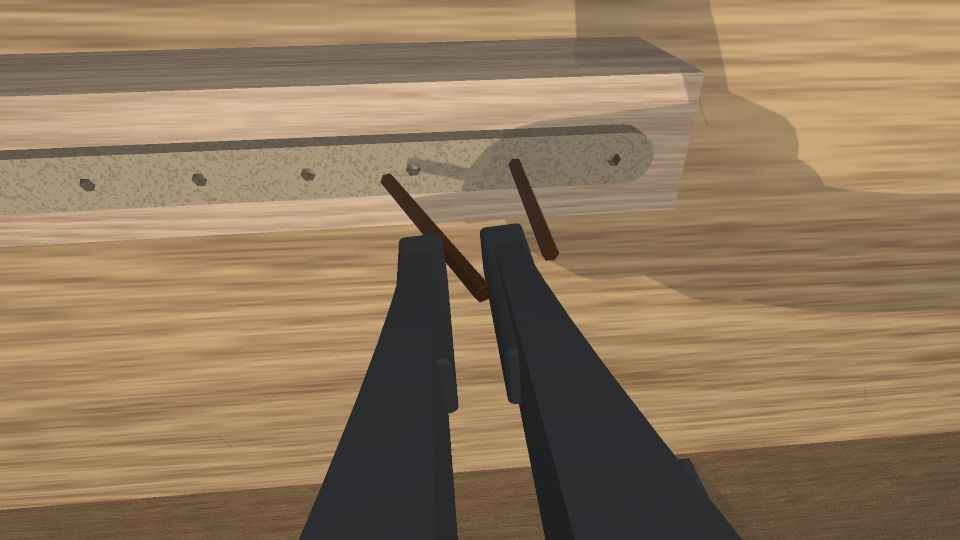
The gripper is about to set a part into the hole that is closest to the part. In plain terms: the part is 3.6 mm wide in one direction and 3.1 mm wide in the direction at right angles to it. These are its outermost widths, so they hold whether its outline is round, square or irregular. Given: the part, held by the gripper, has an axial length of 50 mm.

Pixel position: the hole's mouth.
[413, 169]

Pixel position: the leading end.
[387, 179]

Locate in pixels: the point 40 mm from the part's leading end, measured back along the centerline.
[459, 264]

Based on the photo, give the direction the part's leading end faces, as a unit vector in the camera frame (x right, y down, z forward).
[-0.45, -0.51, 0.73]

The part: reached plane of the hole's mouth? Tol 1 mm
No

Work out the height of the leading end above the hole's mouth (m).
0.0159 m

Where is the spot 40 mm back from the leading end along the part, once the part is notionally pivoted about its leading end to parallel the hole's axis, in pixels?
[376, 276]

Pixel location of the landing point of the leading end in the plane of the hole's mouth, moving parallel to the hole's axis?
[390, 154]

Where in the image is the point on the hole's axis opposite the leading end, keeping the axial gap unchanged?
[412, 195]

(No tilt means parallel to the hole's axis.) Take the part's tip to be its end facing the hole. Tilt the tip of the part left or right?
Right

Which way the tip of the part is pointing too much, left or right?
It points too much to the left.

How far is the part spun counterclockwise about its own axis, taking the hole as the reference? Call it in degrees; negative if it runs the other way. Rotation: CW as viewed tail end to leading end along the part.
4

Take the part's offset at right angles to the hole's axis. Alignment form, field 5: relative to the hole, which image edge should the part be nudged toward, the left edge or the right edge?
Right edge

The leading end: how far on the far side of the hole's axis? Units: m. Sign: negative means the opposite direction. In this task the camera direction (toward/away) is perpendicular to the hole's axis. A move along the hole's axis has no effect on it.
-0.0036
